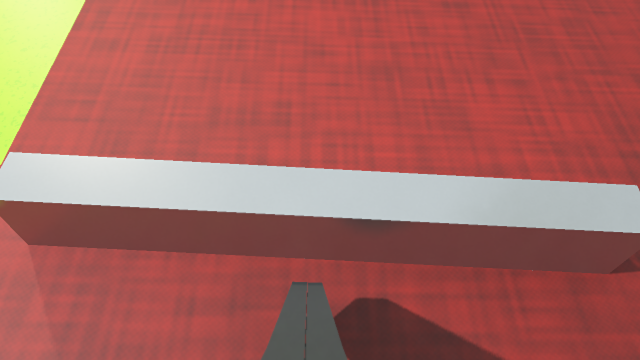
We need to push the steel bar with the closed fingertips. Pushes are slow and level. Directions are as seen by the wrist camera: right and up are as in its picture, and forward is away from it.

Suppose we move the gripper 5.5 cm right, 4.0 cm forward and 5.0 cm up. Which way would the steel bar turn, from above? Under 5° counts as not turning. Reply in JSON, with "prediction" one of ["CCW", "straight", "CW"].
{"prediction": "CCW"}
